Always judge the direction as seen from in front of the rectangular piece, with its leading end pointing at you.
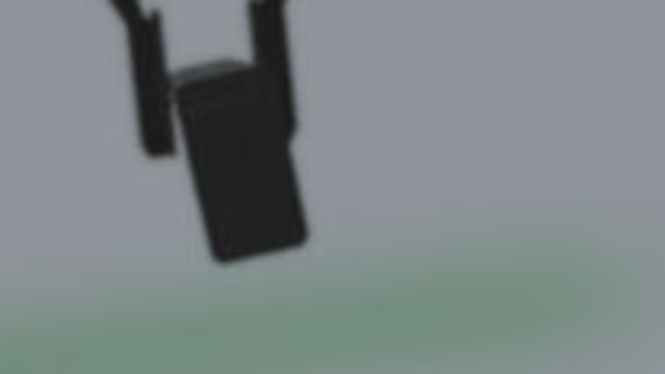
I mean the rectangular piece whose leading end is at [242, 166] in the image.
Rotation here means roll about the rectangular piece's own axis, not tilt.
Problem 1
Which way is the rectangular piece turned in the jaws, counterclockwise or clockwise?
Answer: counterclockwise
